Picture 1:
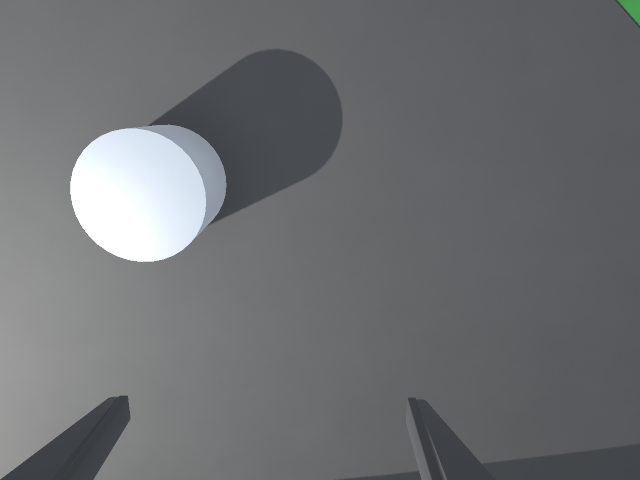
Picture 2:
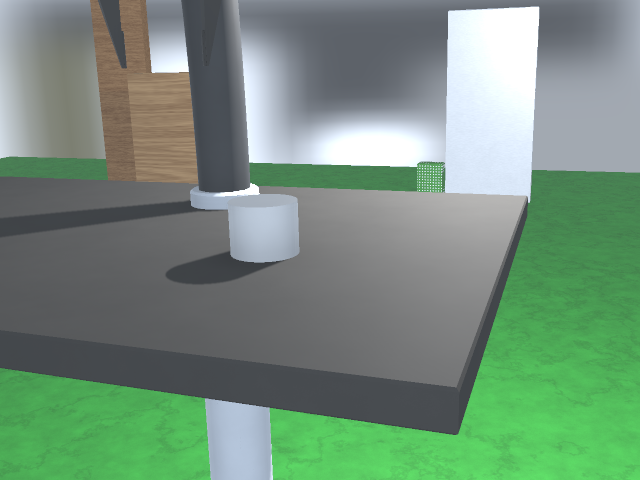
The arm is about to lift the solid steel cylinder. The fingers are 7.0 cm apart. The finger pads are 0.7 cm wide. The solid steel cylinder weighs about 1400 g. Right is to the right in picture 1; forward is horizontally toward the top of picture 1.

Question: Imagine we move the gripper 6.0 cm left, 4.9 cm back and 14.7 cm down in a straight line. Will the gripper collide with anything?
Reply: No
